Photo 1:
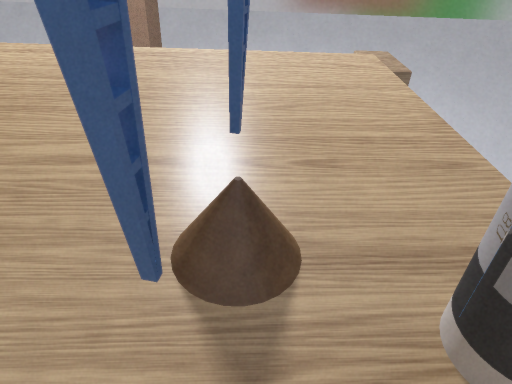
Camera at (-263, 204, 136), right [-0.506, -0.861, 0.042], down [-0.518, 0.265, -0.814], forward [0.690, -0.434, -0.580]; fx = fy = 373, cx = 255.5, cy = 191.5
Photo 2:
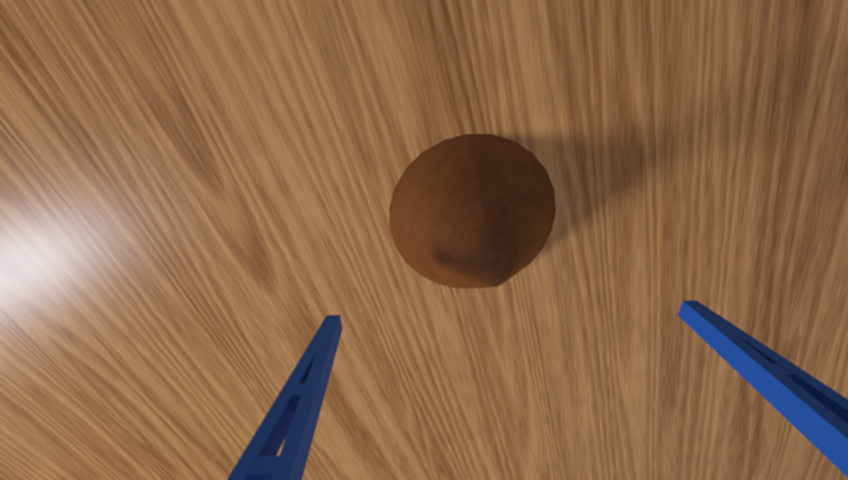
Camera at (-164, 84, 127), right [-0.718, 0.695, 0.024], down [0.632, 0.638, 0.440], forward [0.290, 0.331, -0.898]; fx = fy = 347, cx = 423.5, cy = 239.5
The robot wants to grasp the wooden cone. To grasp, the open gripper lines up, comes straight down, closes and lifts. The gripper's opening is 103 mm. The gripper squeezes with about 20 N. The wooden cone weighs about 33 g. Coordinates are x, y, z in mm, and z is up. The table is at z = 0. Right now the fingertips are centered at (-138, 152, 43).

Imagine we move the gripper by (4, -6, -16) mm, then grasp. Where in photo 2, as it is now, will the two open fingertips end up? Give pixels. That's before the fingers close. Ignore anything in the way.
(329, 286) and (629, 274)

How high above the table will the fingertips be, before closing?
27 mm

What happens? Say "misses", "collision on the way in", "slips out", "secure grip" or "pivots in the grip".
slips out
